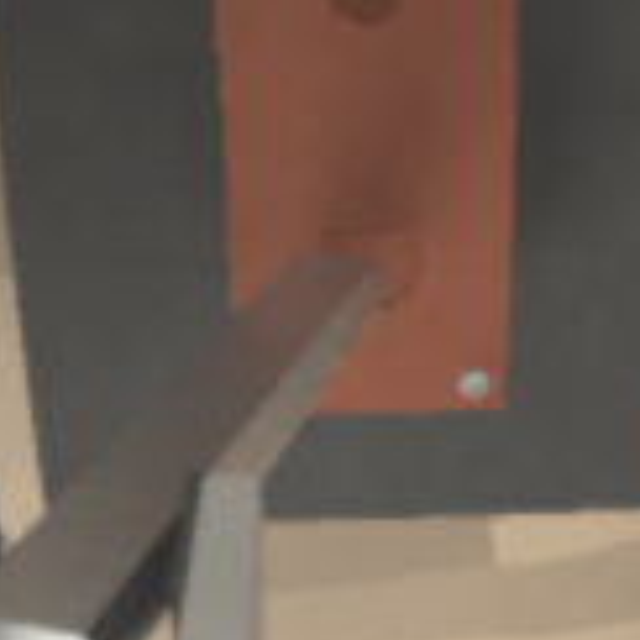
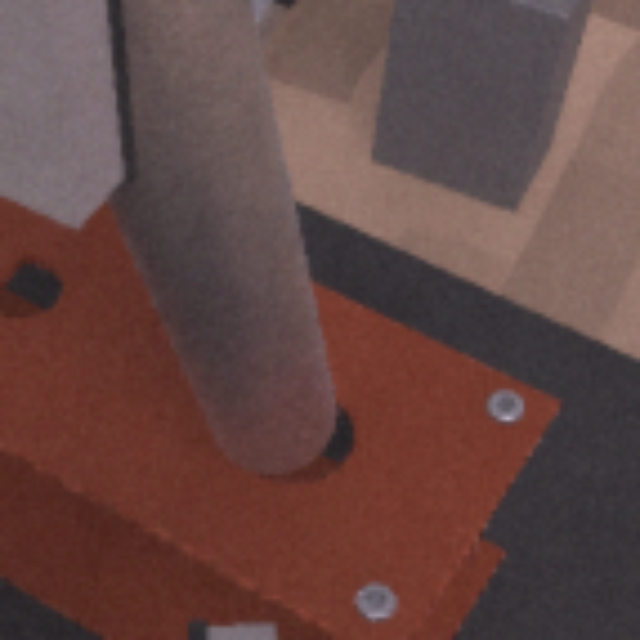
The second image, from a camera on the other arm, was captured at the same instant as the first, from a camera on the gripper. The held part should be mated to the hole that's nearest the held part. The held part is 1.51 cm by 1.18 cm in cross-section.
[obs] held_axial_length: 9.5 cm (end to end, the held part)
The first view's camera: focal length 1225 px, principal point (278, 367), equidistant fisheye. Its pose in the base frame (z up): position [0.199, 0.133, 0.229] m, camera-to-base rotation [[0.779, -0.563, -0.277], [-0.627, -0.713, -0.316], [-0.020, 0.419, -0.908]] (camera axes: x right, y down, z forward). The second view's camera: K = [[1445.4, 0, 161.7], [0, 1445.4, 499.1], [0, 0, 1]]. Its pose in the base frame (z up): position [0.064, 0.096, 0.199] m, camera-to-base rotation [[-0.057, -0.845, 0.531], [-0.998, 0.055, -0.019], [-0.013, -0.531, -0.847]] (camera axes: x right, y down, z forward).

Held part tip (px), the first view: (338, 281)
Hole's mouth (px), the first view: (369, 261)
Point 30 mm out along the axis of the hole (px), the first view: (380, 338)
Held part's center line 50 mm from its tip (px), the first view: (215, 429)
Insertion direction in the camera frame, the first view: [0.02, -0.42, 0.91]
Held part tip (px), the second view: (273, 414)
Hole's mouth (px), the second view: (292, 427)
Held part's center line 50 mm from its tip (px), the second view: (205, 208)
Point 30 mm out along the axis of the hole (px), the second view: (309, 268)
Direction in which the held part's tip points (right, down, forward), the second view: [0.19, 0.30, 0.93]
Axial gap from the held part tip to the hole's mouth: 9 mm
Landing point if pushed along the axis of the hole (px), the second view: (269, 455)
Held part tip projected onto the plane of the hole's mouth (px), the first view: (336, 261)
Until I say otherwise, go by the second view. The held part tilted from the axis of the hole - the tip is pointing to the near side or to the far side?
Far side
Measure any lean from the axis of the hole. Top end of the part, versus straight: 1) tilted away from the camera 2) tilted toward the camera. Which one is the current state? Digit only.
2
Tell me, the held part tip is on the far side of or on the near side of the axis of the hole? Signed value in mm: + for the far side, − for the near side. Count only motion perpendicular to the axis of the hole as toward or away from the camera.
-5
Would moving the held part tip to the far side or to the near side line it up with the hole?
Far side
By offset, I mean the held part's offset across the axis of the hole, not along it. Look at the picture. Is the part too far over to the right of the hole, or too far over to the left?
left
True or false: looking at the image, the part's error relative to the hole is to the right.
False
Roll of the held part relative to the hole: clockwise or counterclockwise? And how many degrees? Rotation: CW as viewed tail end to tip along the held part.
0°
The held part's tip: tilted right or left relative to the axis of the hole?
Right
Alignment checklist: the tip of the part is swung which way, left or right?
right
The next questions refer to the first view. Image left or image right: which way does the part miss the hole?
Image left
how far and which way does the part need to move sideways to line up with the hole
5 mm right
